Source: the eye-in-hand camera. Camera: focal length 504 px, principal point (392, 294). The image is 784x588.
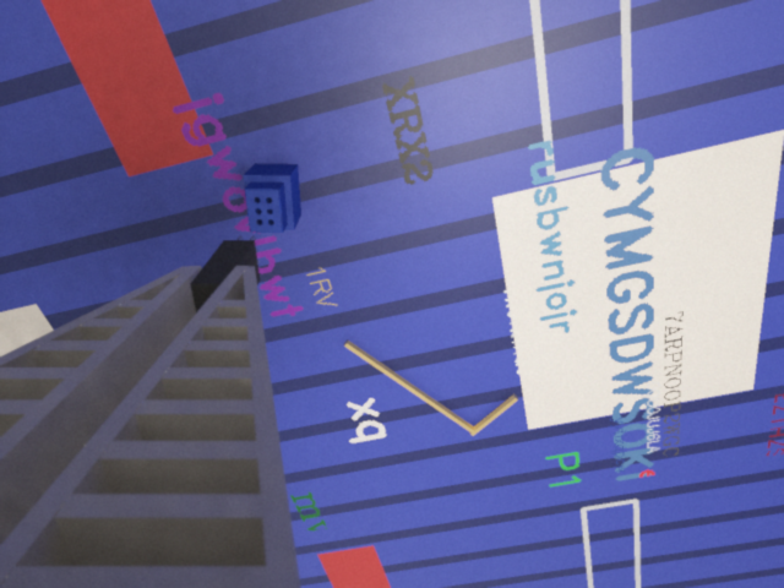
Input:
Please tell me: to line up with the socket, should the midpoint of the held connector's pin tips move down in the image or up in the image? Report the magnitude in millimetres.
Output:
4.1 mm up
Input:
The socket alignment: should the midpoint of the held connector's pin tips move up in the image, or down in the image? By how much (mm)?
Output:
4.1 mm up
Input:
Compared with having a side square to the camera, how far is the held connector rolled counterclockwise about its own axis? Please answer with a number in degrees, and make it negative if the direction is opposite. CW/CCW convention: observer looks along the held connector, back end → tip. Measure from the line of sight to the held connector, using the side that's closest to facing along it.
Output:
35
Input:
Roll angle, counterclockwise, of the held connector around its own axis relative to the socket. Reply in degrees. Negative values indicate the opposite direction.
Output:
1
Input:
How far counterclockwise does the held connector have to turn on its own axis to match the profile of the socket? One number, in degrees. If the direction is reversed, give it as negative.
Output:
-1
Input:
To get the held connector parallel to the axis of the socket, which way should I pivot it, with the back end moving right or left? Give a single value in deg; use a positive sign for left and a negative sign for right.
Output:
0
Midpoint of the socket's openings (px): (264, 211)
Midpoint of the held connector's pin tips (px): (249, 249)
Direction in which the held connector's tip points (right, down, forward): [0.00, -0.48, 0.88]
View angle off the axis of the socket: 24°
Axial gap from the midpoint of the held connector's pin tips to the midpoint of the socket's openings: 19.8 mm
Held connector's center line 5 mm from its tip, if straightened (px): (244, 257)
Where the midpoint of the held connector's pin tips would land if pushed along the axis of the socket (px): (265, 224)
